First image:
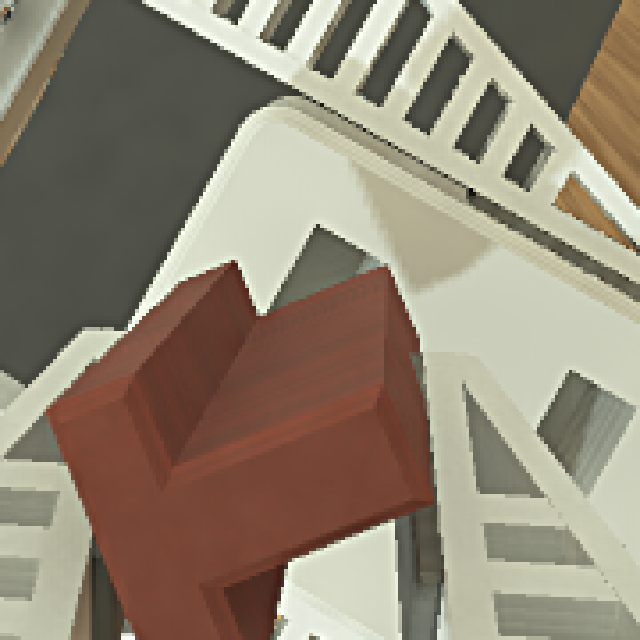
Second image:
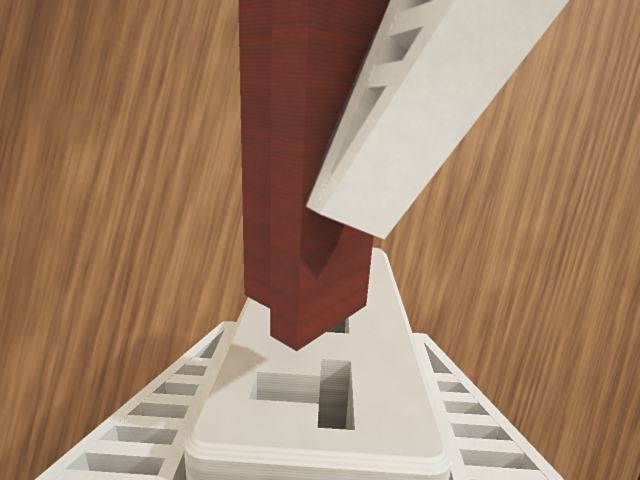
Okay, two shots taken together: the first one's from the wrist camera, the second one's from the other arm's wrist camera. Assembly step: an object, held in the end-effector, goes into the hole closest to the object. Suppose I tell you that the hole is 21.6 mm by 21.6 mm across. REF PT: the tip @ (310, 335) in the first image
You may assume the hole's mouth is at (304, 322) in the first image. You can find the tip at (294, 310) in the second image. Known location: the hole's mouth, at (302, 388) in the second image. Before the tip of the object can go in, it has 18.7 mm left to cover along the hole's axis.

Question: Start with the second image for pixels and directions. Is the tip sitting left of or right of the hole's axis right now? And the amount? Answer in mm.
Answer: left, 2.4 mm

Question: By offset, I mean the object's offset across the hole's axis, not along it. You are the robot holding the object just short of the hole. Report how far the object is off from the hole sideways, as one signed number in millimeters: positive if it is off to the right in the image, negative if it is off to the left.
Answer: -2.4 mm

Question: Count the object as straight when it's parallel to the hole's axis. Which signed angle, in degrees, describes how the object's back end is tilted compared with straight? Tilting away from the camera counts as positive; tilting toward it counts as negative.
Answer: -2°

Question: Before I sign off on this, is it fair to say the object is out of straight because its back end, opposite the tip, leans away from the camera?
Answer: No

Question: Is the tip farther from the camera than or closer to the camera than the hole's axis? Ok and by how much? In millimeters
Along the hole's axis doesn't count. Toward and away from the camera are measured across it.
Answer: farther, 0.2 mm

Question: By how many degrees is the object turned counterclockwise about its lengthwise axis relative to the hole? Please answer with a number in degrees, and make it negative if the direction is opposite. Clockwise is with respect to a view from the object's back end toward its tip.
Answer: -37
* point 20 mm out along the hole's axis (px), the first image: (298, 358)
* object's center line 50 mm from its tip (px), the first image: (268, 465)
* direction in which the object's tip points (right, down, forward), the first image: [0.10, 0.06, 0.99]
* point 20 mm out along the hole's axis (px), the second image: (306, 305)
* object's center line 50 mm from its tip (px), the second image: (302, 31)
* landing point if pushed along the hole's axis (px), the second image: (291, 387)
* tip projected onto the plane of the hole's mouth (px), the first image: (314, 304)

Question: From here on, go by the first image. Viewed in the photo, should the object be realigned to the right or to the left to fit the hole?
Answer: Left
